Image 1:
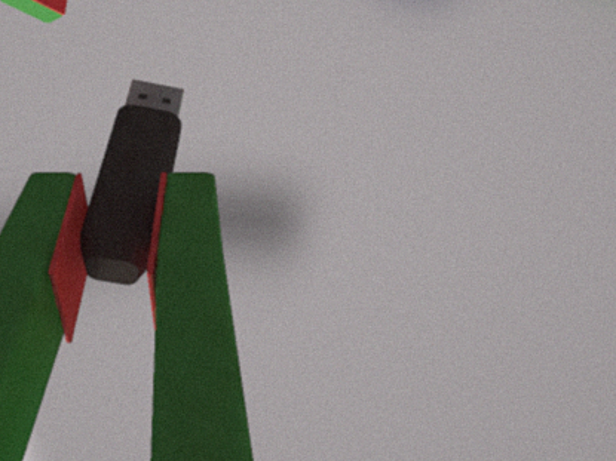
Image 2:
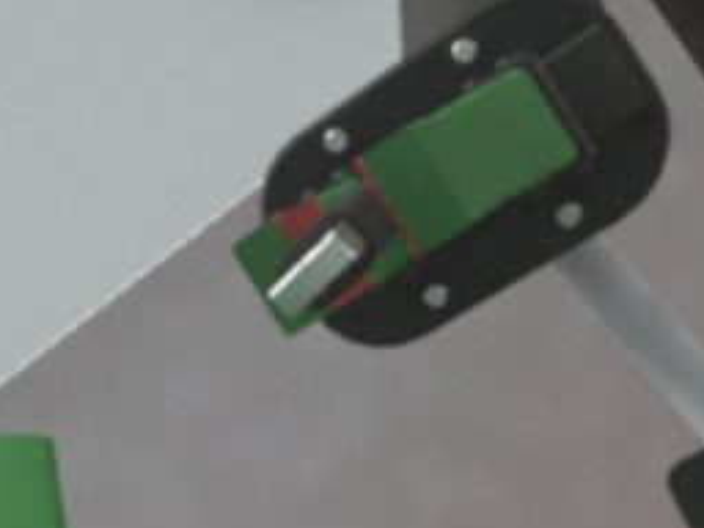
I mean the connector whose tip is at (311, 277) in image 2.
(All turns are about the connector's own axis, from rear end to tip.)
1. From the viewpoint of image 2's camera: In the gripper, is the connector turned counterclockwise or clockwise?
counterclockwise
